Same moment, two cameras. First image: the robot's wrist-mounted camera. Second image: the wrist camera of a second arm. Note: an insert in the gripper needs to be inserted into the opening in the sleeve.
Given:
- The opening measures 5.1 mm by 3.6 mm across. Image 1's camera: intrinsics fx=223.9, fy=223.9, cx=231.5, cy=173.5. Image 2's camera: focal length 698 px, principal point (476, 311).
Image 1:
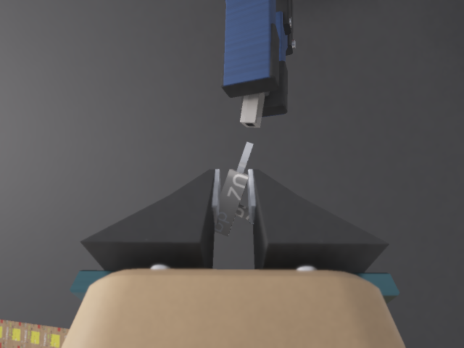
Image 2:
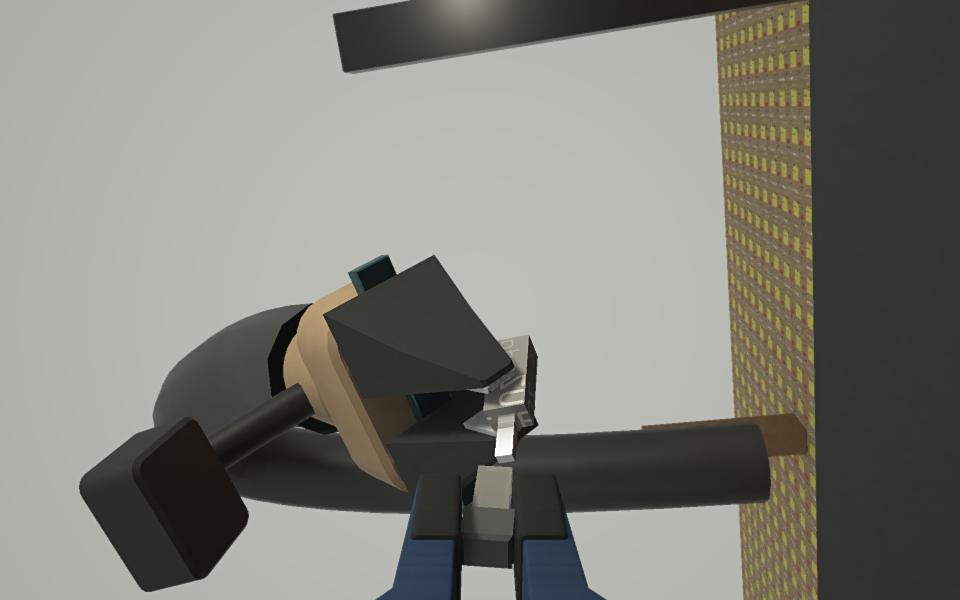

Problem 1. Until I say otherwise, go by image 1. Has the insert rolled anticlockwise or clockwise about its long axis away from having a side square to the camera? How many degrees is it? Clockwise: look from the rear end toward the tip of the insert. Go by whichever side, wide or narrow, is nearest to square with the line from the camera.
Unclear from this view: somewhere between 21° clockwise and 25° anticlockwise. A closer look or another angle would help.
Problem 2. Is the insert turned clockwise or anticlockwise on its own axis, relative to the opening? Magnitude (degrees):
Clockwise, 18°
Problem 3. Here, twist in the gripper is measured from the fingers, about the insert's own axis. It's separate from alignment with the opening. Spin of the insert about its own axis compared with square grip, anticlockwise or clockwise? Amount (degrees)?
Anticlockwise, 6°
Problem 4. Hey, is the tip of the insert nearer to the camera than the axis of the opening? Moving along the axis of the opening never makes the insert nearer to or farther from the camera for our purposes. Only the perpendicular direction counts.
No
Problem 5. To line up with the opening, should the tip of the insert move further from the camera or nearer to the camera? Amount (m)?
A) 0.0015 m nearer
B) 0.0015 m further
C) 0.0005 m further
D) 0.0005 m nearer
A
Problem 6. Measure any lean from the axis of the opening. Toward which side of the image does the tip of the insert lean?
Right
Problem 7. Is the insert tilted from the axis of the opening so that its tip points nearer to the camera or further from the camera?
Nearer
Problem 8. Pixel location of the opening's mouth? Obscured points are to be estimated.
(250, 124)
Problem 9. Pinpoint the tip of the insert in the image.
(250, 143)
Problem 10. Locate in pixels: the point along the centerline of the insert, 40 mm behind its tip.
(220, 227)
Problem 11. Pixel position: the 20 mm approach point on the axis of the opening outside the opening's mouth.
(243, 170)
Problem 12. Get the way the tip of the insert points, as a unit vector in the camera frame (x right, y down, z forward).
[0.33, -0.94, -0.06]
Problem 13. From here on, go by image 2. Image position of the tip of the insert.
(505, 458)
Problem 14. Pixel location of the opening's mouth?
(495, 477)
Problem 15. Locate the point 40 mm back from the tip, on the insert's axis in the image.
(514, 350)
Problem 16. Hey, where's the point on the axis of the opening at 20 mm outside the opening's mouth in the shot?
(501, 426)
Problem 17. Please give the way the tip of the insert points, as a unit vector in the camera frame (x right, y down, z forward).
[-0.10, 0.63, -0.77]
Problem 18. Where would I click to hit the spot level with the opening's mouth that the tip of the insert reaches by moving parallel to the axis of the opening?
(502, 479)
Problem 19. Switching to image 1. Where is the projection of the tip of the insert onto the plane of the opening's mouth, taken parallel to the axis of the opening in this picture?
(252, 126)
